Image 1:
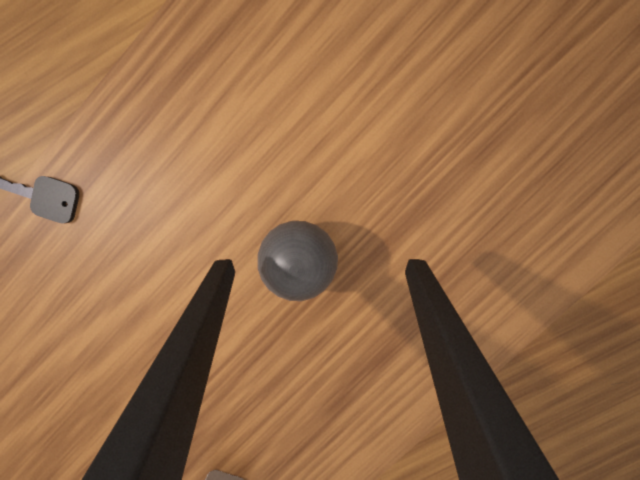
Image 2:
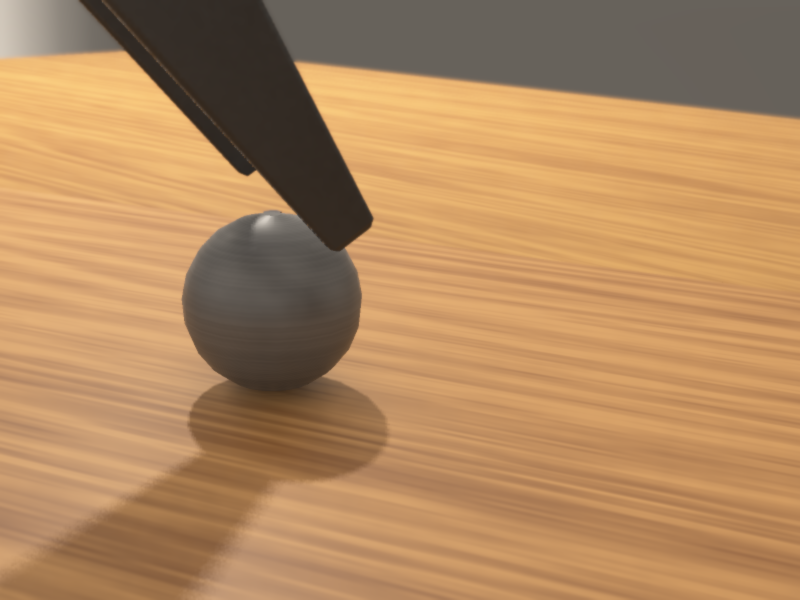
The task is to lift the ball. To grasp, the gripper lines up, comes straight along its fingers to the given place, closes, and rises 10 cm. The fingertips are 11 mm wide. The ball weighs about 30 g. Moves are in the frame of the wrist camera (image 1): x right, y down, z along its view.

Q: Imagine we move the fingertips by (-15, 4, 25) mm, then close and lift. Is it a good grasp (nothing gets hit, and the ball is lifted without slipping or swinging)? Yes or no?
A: Yes
